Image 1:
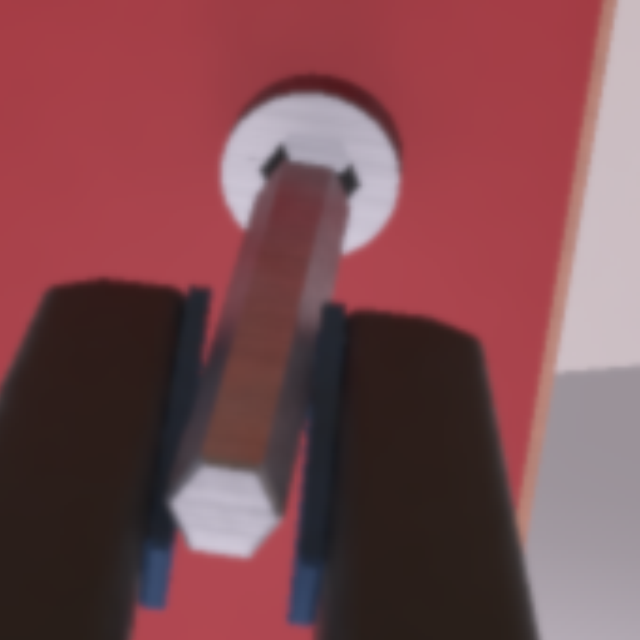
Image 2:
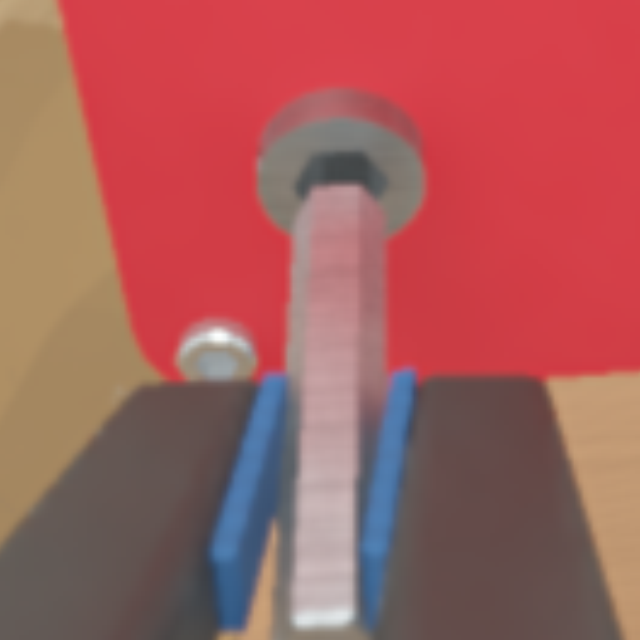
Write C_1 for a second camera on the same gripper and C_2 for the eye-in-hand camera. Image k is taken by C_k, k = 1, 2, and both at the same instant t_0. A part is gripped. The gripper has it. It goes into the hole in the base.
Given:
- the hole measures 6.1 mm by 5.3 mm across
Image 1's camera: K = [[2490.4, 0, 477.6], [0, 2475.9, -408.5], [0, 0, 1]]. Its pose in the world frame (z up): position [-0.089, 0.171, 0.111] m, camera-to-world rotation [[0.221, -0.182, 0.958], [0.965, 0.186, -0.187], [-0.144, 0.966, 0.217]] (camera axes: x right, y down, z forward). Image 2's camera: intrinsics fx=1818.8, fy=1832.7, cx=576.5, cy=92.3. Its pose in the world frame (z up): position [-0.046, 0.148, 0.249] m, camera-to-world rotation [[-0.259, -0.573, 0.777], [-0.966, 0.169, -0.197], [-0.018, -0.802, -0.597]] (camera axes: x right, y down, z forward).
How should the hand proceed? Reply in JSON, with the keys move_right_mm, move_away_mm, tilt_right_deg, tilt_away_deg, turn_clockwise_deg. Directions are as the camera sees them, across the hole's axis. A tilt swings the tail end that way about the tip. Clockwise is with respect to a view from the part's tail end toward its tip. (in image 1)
{"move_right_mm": 0.0, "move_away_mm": 0.0, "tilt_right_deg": 0, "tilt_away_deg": 0, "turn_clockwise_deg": 0}
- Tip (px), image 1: [304, 198]
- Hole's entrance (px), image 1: [310, 177]
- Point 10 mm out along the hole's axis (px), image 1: [288, 257]
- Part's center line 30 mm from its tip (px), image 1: [228, 493]
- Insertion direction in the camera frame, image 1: [0.05, -0.21, 0.98]
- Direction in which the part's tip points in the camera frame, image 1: [0.05, -0.21, 0.98]
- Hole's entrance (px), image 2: [341, 185]
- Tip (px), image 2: [340, 213]
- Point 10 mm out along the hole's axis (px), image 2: [339, 296]
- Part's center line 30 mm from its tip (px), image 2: [328, 626]
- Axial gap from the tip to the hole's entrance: 2.7 mm
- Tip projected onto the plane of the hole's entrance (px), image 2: [341, 184]
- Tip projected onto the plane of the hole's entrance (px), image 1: [310, 177]

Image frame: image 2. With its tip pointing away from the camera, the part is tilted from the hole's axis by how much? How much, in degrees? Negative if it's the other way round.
0
